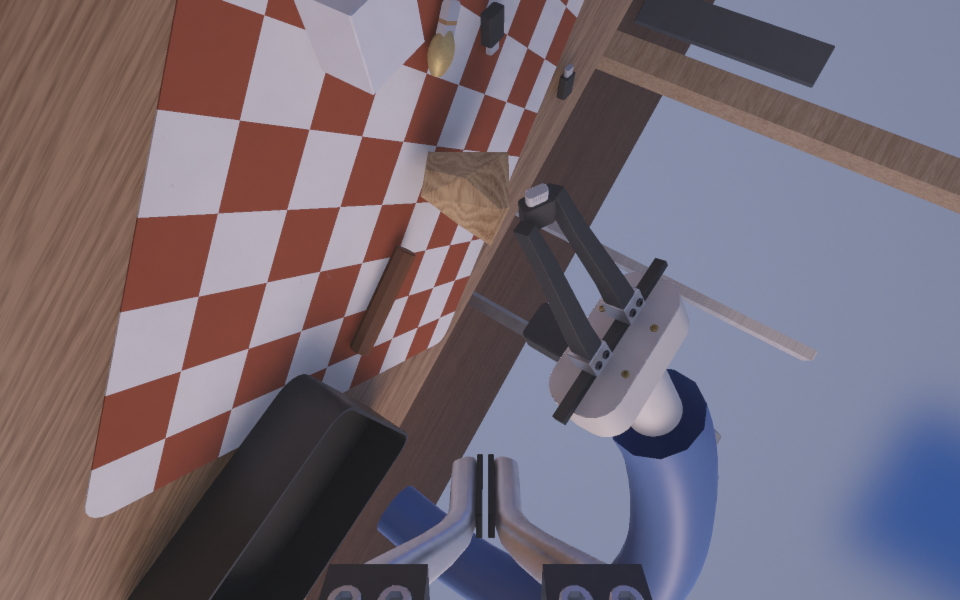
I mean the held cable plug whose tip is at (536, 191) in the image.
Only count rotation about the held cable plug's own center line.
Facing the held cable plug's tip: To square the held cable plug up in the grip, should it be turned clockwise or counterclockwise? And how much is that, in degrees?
Counterclockwise, 30°
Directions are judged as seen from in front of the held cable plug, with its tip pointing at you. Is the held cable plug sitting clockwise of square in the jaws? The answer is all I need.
Yes
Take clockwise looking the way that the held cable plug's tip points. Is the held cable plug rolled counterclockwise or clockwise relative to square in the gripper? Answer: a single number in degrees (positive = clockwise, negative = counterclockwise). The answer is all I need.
-30
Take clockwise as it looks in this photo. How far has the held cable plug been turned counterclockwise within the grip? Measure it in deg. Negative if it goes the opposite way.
-30
